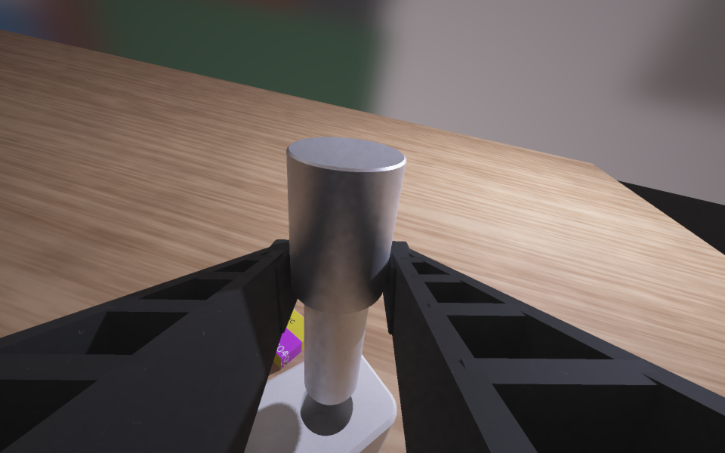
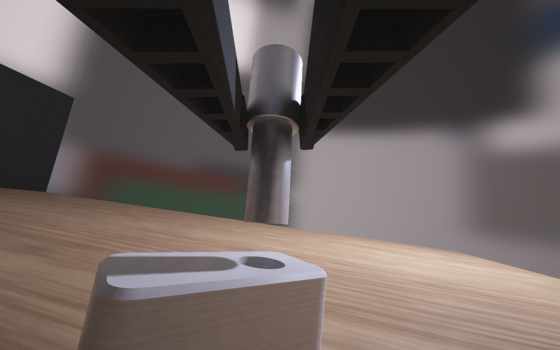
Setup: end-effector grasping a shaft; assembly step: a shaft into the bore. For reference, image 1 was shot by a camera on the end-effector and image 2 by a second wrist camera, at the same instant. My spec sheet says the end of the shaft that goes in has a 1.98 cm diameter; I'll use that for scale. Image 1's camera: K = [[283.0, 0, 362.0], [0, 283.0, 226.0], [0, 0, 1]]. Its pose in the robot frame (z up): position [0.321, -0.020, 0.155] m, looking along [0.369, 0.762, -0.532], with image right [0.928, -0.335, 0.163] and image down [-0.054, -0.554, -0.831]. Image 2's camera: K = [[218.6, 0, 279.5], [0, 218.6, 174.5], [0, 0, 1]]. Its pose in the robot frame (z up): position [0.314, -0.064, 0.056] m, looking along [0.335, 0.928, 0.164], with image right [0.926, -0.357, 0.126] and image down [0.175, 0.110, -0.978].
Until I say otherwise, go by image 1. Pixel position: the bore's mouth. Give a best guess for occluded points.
(326, 405)

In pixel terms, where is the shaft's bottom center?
(331, 377)

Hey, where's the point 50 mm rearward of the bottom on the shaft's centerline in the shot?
(339, 270)

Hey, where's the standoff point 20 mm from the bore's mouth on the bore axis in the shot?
(332, 377)

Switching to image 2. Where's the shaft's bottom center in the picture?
(266, 223)

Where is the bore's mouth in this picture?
(261, 262)

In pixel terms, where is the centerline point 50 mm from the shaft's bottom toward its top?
(273, 122)

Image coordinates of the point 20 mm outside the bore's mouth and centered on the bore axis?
(267, 215)

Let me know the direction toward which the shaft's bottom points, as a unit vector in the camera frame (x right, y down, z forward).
[-0.06, 0.97, -0.22]

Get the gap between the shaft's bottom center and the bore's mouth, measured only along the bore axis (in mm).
16.5 mm

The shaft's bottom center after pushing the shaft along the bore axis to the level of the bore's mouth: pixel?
(261, 260)

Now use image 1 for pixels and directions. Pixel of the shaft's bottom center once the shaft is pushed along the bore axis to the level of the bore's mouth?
(327, 399)

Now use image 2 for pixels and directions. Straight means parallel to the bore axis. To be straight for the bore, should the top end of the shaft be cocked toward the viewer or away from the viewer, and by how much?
Toward the viewer, 4°

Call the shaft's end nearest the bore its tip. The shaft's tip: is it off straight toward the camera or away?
Toward, by 4°.

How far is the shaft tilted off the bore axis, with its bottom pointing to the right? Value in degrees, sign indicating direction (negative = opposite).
4

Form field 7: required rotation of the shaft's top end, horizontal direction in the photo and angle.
Right, 4°

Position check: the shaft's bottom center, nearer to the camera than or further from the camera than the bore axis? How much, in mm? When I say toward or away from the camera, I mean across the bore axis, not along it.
Further, 2.0 mm

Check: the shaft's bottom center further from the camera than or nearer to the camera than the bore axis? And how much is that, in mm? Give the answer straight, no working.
Further, 2.0 mm
